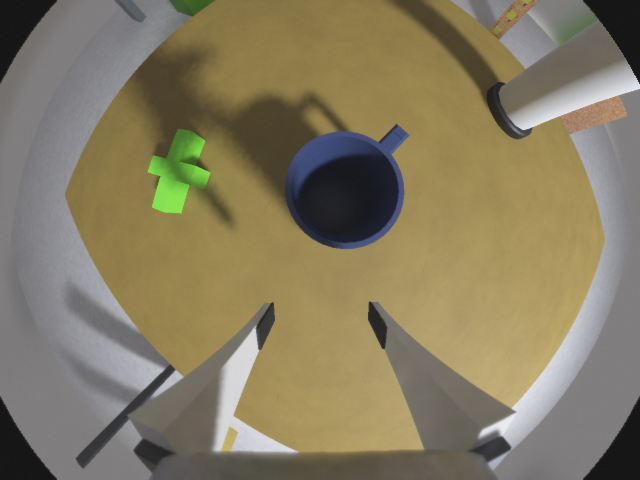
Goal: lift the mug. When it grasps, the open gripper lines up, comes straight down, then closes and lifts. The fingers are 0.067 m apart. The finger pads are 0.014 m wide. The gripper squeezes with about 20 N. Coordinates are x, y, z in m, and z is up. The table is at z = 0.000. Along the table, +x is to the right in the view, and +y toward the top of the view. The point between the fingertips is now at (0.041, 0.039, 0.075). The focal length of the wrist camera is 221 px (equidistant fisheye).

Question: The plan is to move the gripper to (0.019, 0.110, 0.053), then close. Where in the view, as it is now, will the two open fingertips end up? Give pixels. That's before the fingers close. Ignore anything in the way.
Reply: (249, 214) and (335, 212)

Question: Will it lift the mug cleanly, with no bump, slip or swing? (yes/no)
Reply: yes

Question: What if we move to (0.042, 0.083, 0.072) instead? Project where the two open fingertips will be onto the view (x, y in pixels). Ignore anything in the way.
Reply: (274, 250) and (370, 250)

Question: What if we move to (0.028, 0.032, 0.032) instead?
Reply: (269, 301) and (343, 301)

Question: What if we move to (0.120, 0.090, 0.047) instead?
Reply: (376, 238) and (447, 237)

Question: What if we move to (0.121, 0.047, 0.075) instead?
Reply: (386, 300) and (461, 293)
